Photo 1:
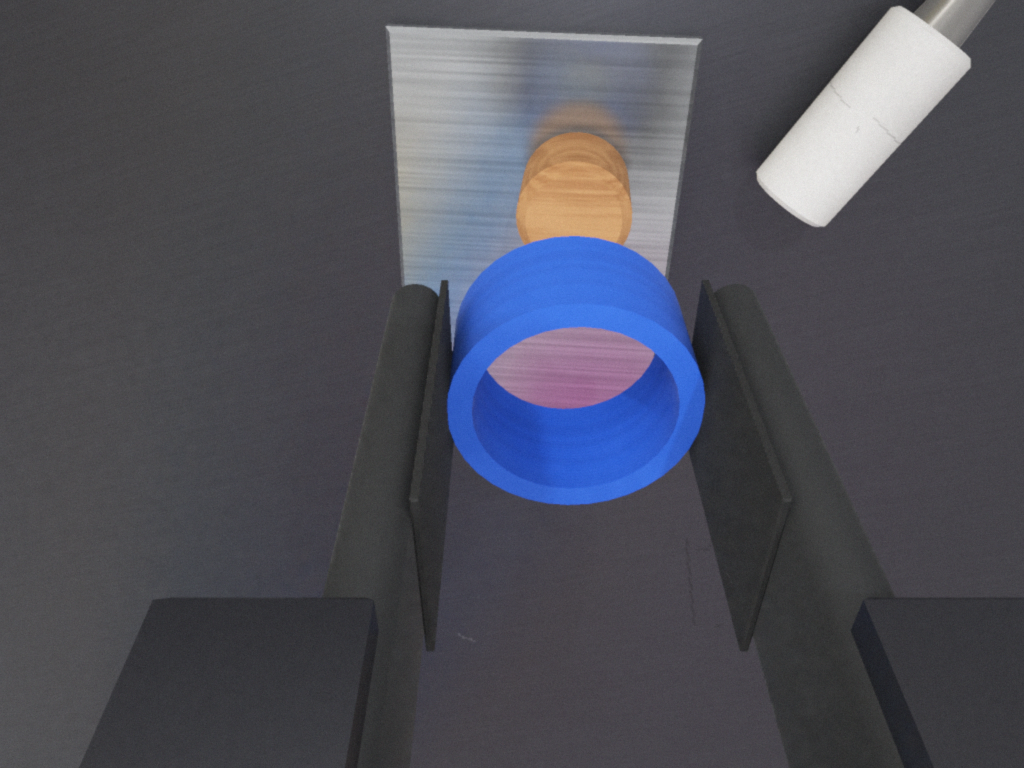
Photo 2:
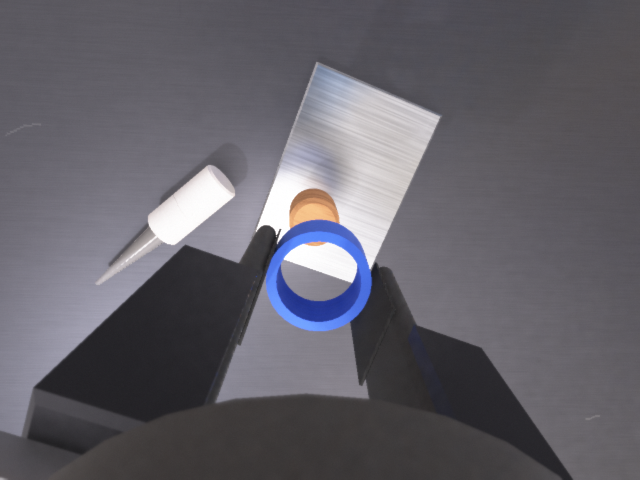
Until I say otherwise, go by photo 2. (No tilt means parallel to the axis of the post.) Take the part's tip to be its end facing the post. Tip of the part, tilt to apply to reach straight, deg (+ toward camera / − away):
4.8°

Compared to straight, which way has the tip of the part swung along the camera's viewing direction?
Away from the camera

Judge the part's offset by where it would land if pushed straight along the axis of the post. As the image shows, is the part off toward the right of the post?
No

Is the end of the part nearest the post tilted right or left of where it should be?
right

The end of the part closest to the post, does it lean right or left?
It leans right.

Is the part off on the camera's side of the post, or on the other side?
the other side
